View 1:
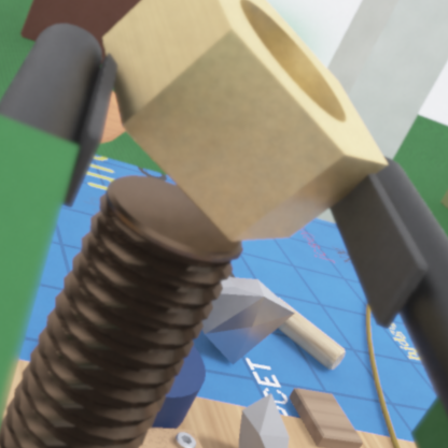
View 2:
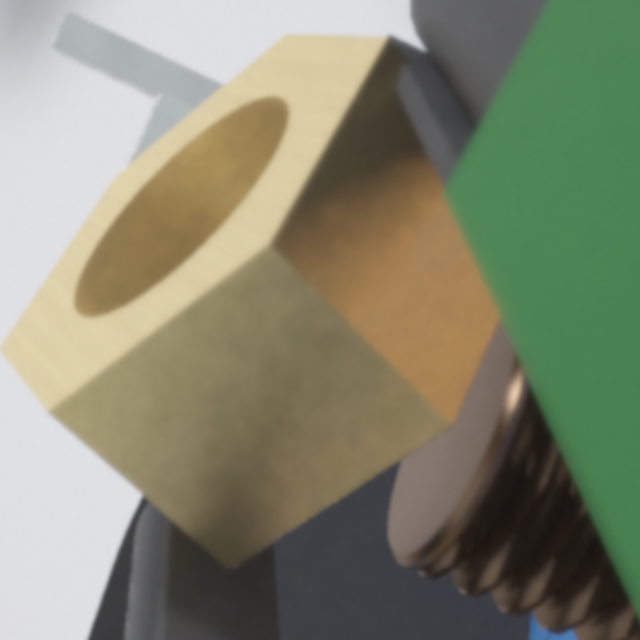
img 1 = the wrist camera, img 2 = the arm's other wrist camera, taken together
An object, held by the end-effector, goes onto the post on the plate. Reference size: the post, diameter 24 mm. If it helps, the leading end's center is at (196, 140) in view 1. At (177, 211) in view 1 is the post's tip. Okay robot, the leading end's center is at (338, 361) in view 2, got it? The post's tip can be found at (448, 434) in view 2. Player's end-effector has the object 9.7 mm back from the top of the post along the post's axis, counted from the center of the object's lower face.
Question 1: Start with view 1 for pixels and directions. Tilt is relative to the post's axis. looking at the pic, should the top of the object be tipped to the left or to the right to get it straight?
left
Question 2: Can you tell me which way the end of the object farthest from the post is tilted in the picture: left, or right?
Right
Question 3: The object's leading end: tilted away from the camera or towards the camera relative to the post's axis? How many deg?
3.7 degrees away
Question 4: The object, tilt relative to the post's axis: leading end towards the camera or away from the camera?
Away
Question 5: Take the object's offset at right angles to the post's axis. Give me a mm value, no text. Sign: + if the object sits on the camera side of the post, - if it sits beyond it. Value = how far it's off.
-6.7
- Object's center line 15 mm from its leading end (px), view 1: (267, 81)
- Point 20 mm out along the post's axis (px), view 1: (231, 98)
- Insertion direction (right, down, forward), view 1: [-0.40, 0.87, 0.30]
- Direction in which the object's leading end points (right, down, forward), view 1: [-0.71, 0.61, 0.34]
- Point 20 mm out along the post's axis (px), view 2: (232, 335)
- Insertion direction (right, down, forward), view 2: [0.90, 0.41, 0.11]
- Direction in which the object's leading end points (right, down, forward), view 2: [0.68, 0.64, 0.36]
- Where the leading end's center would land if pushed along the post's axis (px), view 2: (437, 406)
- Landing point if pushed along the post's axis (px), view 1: (172, 192)
